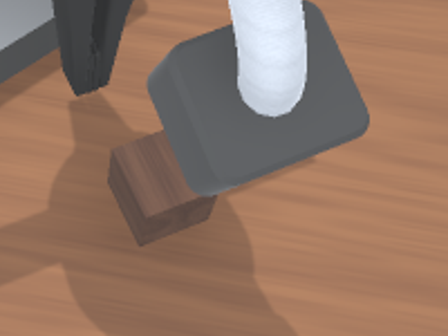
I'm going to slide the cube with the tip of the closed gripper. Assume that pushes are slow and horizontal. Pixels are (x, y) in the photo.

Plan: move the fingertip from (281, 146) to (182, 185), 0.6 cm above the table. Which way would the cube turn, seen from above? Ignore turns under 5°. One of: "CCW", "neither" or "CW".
neither
